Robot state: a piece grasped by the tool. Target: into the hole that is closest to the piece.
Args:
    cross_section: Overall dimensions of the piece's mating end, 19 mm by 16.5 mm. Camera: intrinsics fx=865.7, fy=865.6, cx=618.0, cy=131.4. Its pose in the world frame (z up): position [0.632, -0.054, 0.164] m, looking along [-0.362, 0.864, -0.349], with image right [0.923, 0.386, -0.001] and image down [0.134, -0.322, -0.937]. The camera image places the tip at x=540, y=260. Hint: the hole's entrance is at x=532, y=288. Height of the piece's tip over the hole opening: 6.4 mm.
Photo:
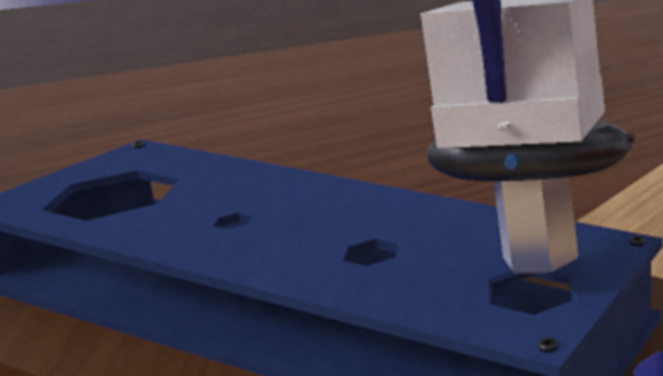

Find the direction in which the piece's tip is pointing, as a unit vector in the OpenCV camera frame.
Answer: [0.09, 0.97, 0.23]
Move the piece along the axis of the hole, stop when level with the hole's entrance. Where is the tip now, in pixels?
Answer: x=541, y=282
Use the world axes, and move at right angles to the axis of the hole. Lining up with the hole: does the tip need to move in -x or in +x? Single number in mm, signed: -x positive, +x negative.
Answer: 1
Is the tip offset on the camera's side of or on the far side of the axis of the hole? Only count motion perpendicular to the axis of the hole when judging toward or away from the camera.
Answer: far side
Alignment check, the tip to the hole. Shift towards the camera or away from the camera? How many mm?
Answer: 2 mm towards
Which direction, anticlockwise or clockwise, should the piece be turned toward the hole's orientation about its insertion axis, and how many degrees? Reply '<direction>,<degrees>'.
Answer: clockwise,14
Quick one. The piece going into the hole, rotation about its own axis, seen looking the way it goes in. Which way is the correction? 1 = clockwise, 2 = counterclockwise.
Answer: 1
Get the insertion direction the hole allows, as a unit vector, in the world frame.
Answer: [0.00, 0.00, -1.00]
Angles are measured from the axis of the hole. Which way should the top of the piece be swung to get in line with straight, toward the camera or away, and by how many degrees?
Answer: Toward the camera, 8°
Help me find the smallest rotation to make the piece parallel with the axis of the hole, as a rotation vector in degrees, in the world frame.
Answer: [4, 7, 0]
